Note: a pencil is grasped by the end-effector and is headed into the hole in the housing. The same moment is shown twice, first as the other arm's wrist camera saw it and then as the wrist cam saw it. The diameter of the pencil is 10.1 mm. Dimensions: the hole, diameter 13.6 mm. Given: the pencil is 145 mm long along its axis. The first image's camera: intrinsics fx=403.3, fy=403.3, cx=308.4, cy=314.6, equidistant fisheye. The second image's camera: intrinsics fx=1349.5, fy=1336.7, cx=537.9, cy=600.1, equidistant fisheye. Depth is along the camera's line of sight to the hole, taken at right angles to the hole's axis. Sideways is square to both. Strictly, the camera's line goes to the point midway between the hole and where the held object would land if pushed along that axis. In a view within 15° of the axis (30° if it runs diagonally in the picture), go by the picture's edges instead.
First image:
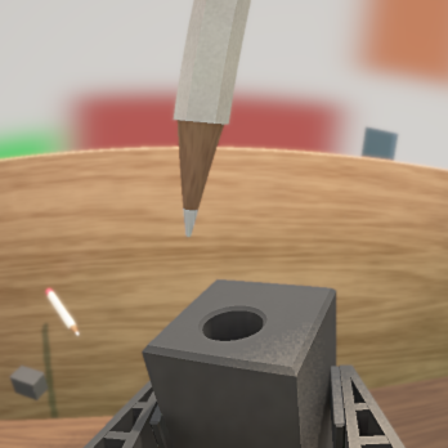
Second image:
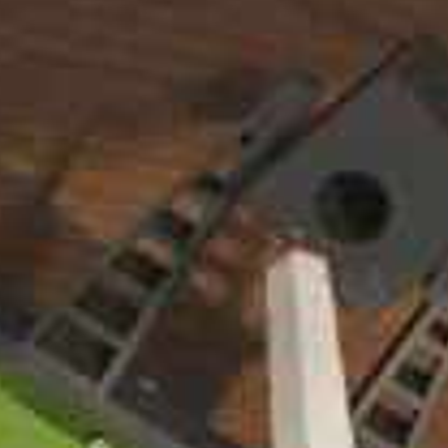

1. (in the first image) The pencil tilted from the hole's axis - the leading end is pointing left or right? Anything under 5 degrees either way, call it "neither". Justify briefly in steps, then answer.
Leading end at (188,236)
30 mm back along its center line: (207,78)
If it were straight, that would be at (171,79)
The difference has a component of 36.5 px right
At about 5.63 px/mm, that's 36.5 / 5.63 = 6.5 mm
Its tail end leans asin(6.5 / 30) = 13° that way, so its leading end points left
=> left
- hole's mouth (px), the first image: (232,322)
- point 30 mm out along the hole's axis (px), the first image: (215,184)
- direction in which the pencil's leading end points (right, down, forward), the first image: [-0.18, 0.88, 0.44]
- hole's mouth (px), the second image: (350,209)
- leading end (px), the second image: (295,231)
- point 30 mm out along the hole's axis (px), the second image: (324,254)
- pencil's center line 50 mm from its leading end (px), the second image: (306,356)
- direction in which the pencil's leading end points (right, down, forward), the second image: [-0.19, -0.57, 0.80]
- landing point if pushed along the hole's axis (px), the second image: (316,202)
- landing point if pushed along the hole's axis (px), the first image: (203,328)
